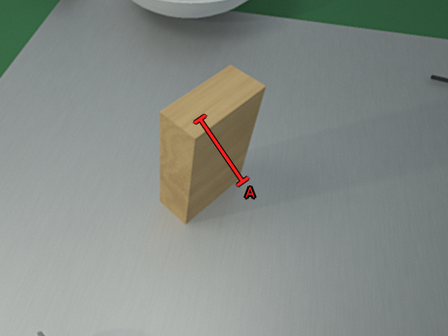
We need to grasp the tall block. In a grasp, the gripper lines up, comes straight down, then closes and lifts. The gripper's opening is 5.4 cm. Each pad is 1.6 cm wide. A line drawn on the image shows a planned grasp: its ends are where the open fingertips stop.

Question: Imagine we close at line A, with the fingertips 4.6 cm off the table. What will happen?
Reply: It's held firmly, and lifts cleanly.
